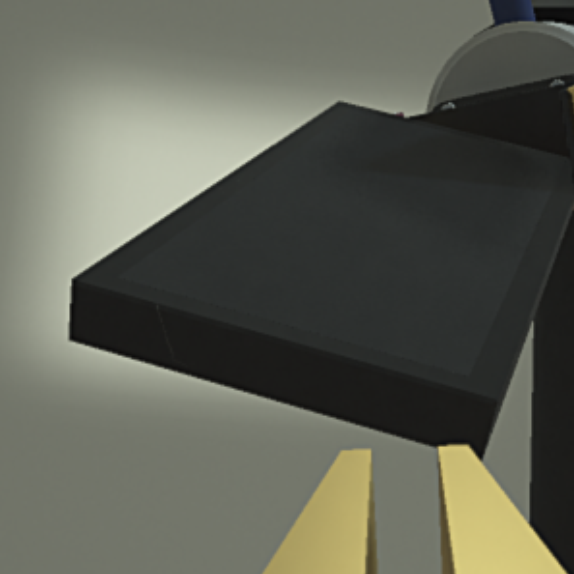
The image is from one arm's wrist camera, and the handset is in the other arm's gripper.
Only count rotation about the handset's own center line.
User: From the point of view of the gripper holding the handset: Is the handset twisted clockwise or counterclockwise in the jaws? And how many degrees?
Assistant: 25° counterclockwise
